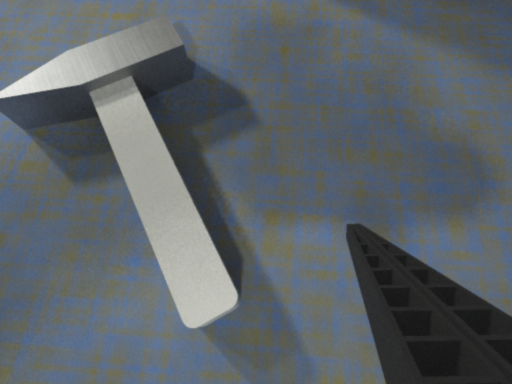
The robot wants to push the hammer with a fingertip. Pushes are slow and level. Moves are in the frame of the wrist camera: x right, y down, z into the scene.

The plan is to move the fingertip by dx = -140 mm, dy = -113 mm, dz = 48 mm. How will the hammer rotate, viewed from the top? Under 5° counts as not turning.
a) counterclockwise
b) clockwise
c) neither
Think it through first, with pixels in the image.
The push goes from (353, 230) to (116, 49).
In the image, it goes mostly left.
The center of mass is at (117, 81).
The push's line passes above the center of mass.
Pushing left, above the center of mass, turns it counterclockwise.
Answer: a
